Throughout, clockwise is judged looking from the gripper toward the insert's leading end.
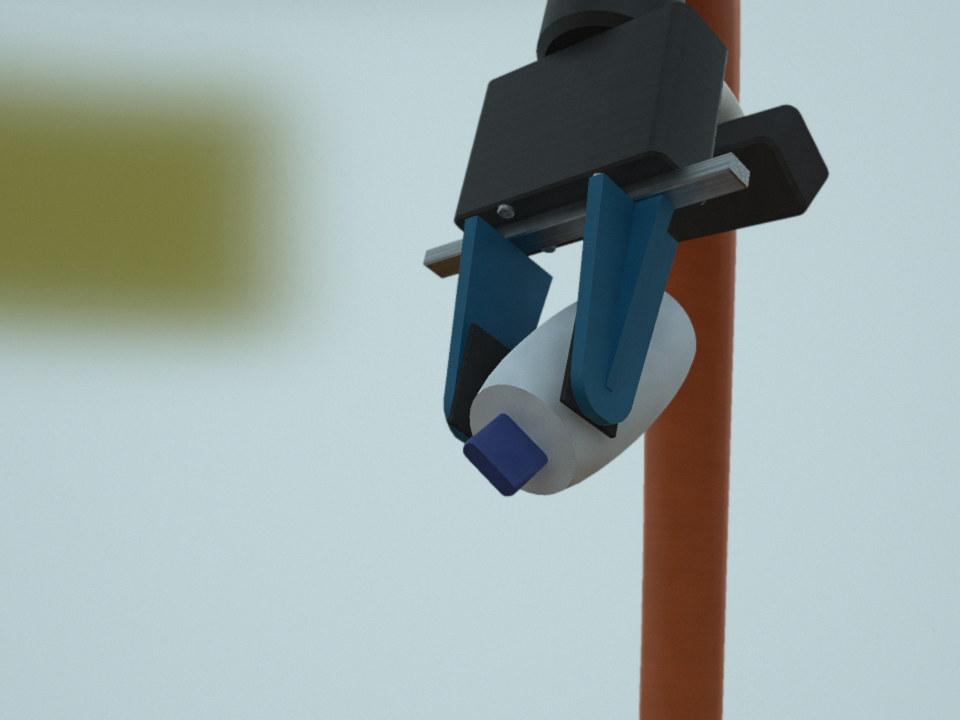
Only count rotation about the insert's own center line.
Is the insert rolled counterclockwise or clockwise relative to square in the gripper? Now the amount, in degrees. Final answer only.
27.5° clockwise
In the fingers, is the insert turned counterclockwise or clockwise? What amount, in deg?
27.5° clockwise
